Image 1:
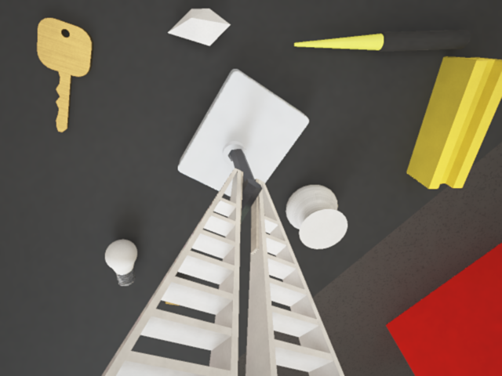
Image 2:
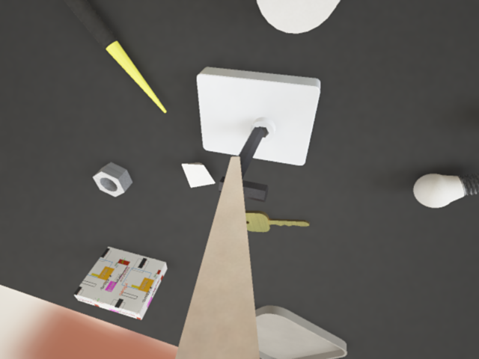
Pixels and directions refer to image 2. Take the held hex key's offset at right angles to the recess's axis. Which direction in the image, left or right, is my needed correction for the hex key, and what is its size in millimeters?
Right, 2 mm

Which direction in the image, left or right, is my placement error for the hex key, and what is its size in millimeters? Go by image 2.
Left, 2 mm

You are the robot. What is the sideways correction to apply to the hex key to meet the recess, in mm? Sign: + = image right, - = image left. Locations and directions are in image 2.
+2 mm

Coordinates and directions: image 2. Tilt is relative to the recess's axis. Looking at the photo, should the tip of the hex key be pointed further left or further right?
It should be pointed further left.

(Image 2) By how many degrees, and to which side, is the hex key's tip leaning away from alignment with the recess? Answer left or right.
4 degrees, right
